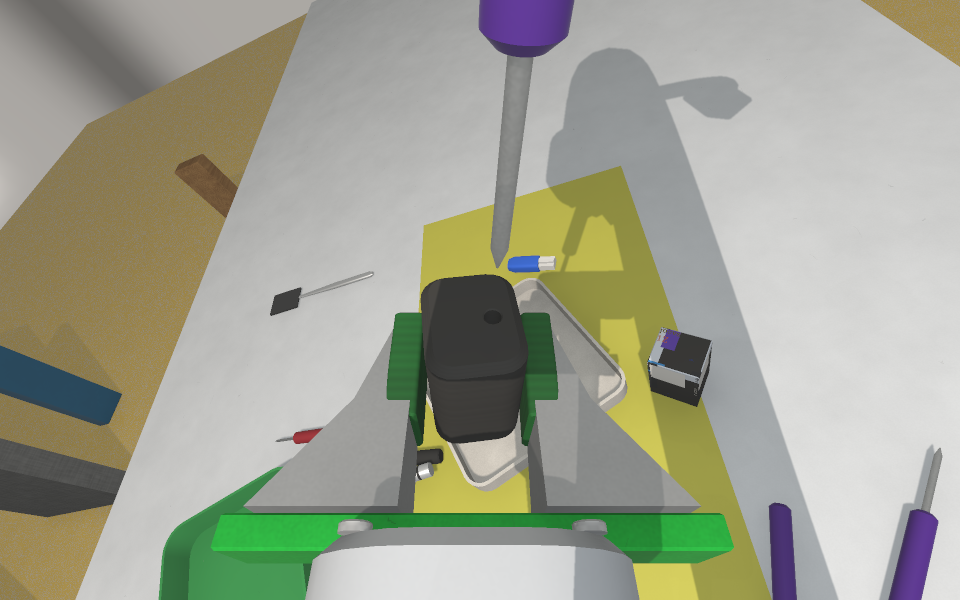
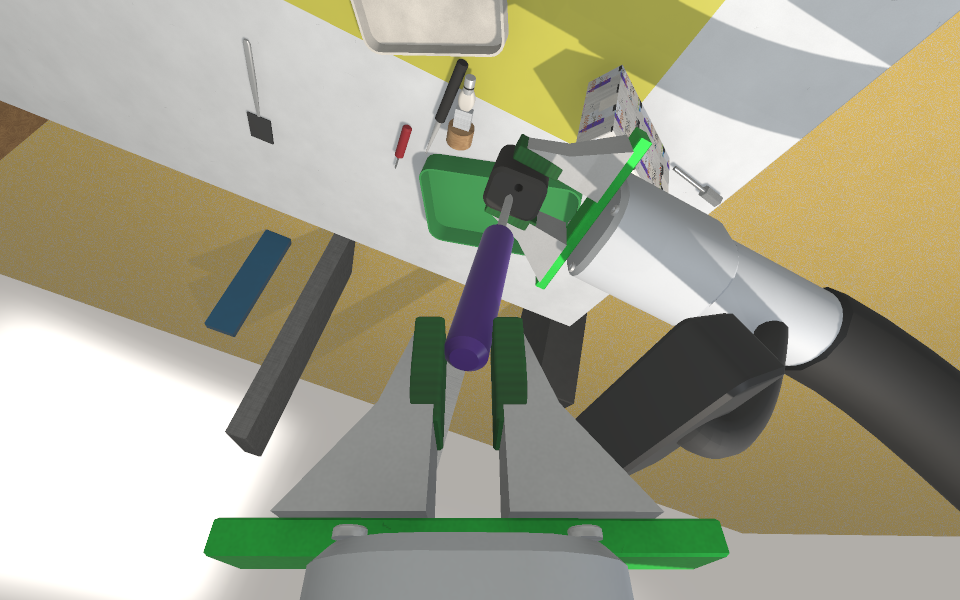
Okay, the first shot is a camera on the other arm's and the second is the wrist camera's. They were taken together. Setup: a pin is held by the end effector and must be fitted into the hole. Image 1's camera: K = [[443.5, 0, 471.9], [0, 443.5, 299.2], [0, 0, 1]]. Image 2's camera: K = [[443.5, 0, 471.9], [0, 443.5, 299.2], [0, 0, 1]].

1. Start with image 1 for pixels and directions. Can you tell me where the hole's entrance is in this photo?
[492, 316]
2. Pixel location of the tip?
[497, 267]
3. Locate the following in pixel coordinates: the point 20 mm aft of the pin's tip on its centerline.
[507, 178]
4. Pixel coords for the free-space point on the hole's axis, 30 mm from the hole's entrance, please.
[498, 198]
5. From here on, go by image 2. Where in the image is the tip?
[510, 194]
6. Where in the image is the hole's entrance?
[518, 188]
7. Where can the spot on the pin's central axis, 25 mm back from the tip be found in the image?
[503, 219]
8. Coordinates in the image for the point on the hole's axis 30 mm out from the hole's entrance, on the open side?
[510, 218]
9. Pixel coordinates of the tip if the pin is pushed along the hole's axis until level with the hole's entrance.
[513, 183]
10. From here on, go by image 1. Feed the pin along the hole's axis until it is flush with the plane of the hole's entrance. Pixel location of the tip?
[495, 305]
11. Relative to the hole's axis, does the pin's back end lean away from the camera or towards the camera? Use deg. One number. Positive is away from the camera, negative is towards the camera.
0
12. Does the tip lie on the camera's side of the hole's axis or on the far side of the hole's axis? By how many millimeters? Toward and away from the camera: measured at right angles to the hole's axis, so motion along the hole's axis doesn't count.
Far side, 2.9 mm
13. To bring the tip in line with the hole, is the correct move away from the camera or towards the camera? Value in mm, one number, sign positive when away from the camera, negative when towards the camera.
-2.9
